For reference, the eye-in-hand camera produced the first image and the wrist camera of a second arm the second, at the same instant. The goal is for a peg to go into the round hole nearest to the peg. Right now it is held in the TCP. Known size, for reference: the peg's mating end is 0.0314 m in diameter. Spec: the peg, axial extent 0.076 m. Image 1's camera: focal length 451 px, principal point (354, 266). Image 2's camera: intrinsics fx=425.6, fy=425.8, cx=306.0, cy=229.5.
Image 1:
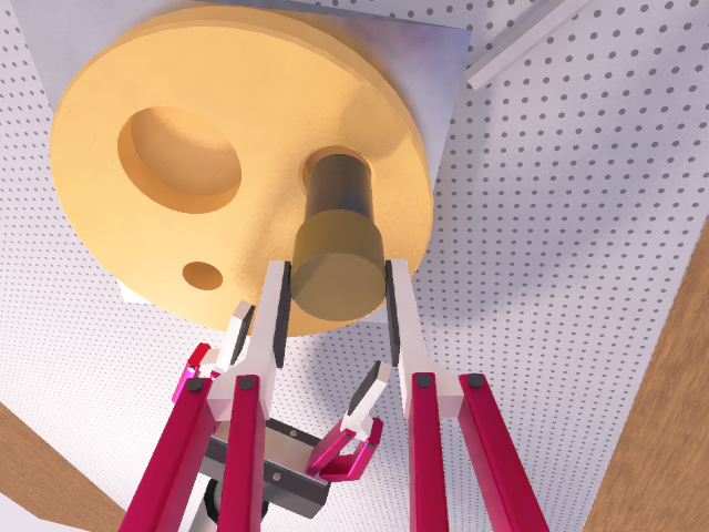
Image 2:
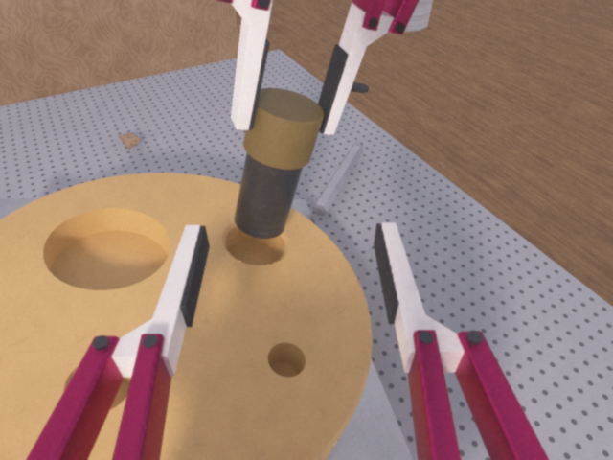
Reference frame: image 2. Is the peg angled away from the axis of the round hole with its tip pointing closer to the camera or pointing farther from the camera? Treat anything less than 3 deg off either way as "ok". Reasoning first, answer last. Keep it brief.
Tip at (260, 221)
50 mm back along its center line: (277, 150)
If it were straight, that would be at (273, 150)
The difference has a component of 1.7 px farther from the camera
At about 0.98 px/mm, that's 1.7 / 0.98 = 1.7 mm
Its tail end leans asin(1.7 / 50) = 2° that way, so its tip points closer to the camera
Final answer: ok
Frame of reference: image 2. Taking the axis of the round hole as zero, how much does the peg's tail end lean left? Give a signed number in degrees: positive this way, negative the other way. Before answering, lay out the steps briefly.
Tip at (260, 221)
50 mm back along its center line: (277, 150)
If it were straight, that would be at (273, 150)
The difference has a component of 3.5 px right
At about 1.89 px/mm, that's 3.5 / 1.89 = 1.9 mm
Its tail end leans asin(1.9 / 50) = 2° that way, so its tip points left
Final answer: -2
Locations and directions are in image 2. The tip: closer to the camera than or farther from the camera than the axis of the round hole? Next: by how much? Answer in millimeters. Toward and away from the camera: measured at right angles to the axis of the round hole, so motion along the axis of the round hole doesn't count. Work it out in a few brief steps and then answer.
Image 2: tip at (260, 221), round hole at (256, 240)
Image 1: tip at (339, 182), round hole at (336, 179)
Let g be the gap along the axis, d the offset away from image 2's camera, and s the offset to the right in image 2
s ≈ 0.1 mm
In image 2 it looks 12.1 mm out along the axis: 0.73 g + 0.68 d = 12.1
In image 1 it looks 1.0 mm out along the axis: 0.53 g - 0.81 d + 0.23 s = 1.0
Solving: g = 11.0 mm, d = 6.0 mm
Final answer: farther, 6.0 mm
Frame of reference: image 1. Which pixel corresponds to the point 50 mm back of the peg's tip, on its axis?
(338, 245)
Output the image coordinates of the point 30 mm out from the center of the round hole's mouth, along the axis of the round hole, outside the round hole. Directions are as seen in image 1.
(332, 213)
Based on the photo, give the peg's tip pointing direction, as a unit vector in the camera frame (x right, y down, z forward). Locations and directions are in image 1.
[-0.02, -0.67, 0.74]
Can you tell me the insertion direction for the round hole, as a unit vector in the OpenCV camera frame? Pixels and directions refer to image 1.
[0.03, -0.68, 0.73]
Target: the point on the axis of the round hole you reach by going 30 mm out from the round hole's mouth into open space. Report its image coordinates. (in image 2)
(263, 202)
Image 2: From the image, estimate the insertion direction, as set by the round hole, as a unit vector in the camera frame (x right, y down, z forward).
[-0.22, 0.73, 0.65]
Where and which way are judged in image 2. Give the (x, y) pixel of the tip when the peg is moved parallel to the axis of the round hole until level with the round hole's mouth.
(257, 234)
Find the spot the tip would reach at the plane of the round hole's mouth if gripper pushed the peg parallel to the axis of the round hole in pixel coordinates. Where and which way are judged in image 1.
(341, 170)
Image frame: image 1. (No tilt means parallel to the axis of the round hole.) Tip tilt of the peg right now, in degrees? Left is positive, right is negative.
+3°
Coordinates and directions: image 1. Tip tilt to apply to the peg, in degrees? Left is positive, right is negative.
-3°
